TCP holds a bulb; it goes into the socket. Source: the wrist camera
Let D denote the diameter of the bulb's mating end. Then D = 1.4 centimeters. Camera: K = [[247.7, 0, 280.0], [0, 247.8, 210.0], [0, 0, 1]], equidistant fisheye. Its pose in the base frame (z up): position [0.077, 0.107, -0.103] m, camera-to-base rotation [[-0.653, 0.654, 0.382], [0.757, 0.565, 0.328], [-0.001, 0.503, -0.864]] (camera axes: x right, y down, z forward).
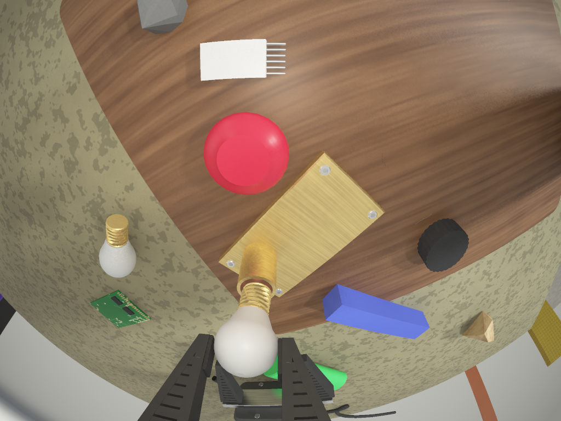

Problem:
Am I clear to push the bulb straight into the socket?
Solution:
Not yet. Tilt the bulb's back end 5° right, pivoting on its leading end. Move the bulb 1.2 mm away from the camera. Then push it straight in.

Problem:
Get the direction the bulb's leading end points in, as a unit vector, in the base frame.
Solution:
[-0.06, 0.06, -1.00]

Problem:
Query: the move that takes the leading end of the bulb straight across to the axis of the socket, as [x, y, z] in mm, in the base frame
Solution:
[1.3, 0.3, 0.0]

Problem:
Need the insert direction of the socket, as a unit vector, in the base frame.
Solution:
[0.00, 0.00, -1.00]
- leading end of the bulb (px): x=257, y=291
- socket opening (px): x=256, y=289
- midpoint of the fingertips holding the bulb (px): x=246, y=342
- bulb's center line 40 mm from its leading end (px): x=241, y=370
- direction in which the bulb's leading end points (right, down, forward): [0.08, -0.51, 0.86]
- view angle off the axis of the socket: 49°
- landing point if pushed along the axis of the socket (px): x=257, y=288
